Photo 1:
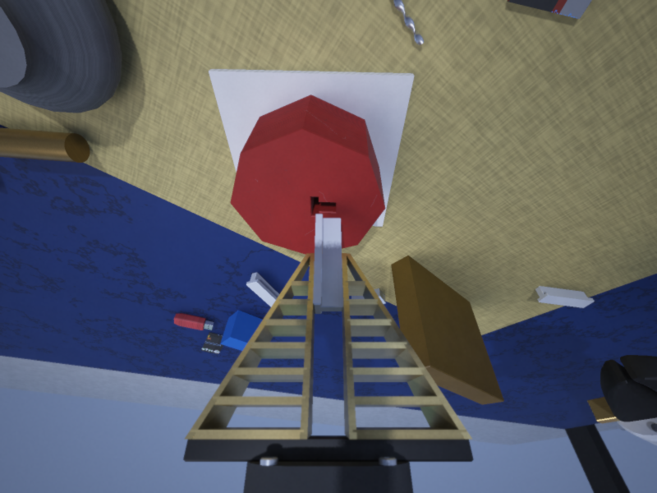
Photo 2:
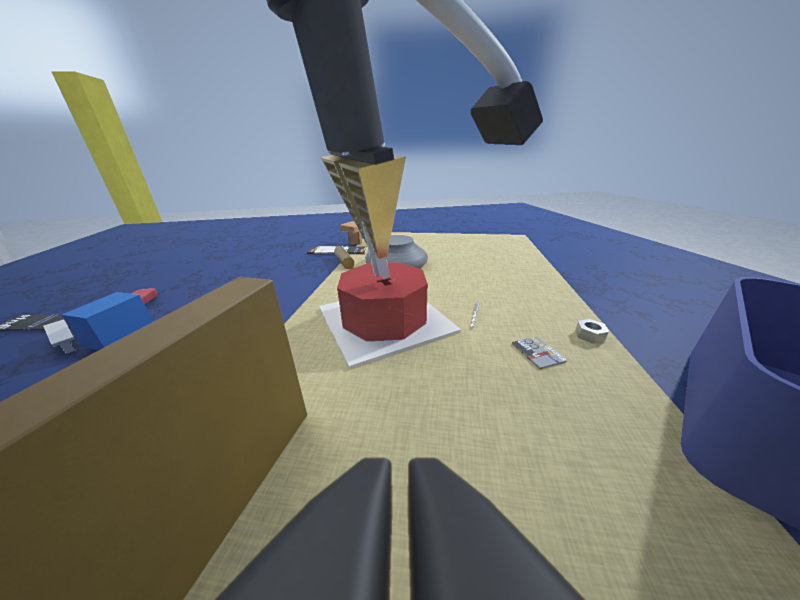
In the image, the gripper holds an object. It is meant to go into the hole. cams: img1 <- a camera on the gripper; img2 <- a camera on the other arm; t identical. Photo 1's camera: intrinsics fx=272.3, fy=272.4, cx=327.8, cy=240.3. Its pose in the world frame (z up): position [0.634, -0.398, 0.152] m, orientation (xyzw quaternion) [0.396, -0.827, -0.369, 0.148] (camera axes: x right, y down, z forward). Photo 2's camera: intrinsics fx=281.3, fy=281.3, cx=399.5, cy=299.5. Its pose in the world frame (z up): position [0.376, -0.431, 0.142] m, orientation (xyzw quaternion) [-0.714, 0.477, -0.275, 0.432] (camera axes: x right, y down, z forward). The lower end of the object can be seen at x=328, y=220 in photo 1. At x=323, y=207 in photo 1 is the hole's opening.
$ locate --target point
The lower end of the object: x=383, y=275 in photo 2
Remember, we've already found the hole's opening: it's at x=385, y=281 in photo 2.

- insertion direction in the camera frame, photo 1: [0.05, -0.73, 0.68]
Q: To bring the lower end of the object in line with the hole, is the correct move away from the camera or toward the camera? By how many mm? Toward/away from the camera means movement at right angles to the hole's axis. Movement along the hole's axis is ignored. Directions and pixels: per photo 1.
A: toward, 2.3 mm
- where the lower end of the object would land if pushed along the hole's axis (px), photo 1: x=329, y=211
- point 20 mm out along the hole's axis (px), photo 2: x=384, y=259
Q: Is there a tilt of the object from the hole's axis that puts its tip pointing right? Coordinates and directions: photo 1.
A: no
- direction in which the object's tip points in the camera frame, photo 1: [0.00, -0.84, 0.54]
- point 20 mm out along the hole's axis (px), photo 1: x=321, y=235
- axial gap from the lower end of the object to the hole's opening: 7.5 mm
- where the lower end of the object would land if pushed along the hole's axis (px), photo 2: x=384, y=283
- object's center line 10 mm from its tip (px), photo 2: x=381, y=264
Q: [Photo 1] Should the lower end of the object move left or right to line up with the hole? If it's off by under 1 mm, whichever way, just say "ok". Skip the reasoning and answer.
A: left
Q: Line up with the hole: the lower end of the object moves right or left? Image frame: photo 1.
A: left
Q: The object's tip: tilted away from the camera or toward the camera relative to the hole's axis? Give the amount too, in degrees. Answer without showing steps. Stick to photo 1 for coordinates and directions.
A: toward, 10 deg
